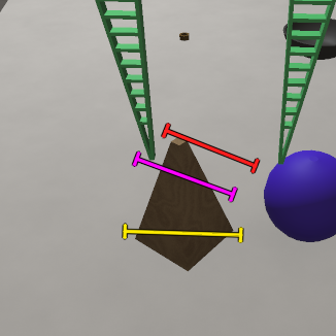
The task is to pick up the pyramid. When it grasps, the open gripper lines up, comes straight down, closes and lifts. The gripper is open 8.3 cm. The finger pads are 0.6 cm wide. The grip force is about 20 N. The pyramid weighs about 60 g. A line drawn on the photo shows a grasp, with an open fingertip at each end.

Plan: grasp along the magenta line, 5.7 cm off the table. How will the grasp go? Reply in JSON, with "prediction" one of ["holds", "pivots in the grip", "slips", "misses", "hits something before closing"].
{"prediction": "holds"}
